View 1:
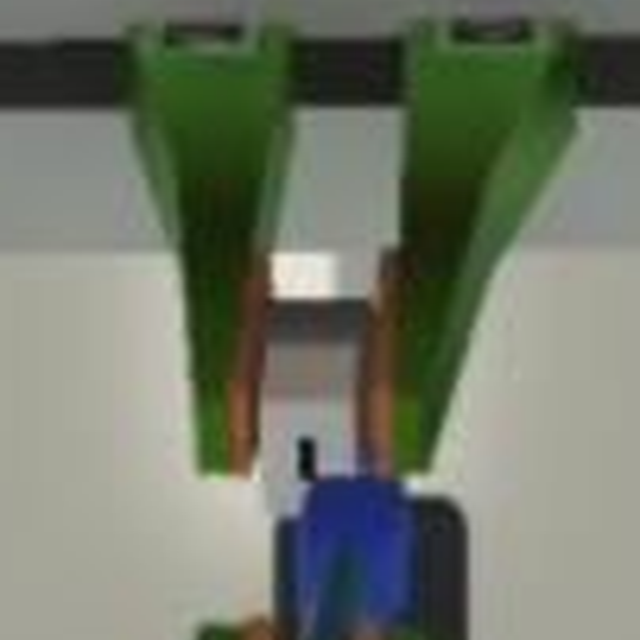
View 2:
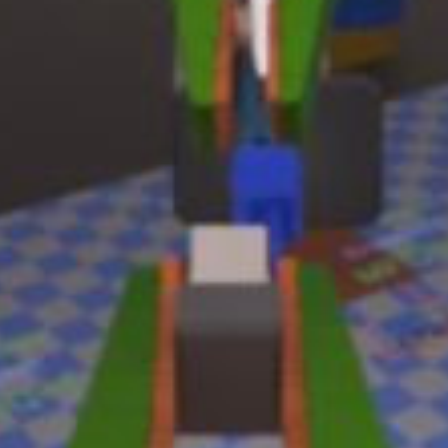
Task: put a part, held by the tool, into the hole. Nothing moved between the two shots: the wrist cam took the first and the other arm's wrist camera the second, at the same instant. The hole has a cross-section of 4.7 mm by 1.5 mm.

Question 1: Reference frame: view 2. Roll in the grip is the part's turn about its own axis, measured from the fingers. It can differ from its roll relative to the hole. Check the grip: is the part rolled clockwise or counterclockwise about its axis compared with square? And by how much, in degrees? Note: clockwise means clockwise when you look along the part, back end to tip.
Unclear from this view: probably between 17° clockwise and 17° counterclockwise. I'd look again from closer, or from another side.
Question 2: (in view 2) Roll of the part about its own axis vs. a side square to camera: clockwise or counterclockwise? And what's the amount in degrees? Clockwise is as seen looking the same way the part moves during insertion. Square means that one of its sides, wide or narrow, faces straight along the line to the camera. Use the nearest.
Hard to tell from this view: probably between 7° clockwise and 27° counterclockwise. A closer look or another angle would help.
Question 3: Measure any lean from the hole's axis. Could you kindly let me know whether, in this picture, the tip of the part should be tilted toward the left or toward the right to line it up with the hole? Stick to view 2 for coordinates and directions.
The tip should be tilted toward the left.
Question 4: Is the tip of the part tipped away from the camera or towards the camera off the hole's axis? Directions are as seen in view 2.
towards
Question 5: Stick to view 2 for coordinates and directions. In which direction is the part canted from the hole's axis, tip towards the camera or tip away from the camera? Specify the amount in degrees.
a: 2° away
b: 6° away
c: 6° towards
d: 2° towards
c
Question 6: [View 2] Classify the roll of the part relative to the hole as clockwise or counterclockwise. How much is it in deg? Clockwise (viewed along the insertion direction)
Unclear from this view: probably between 12° clockwise and 23° counterclockwise. I'd look again from closer, or from another side.
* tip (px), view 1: (373, 462)
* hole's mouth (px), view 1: (307, 459)
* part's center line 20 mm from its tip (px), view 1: (355, 538)
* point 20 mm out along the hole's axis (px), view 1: (295, 557)
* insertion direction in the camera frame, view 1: [0.05, -0.32, 0.95]
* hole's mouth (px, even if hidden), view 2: (229, 267)
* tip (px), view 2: (280, 264)
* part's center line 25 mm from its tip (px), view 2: (265, 184)
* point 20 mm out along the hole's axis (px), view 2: (229, 187)
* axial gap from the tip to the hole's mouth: 0.04 cm
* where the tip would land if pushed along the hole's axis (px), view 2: (280, 266)
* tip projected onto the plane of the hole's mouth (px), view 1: (373, 461)
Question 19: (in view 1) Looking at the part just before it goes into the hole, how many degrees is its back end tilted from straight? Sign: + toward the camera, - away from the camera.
+6°
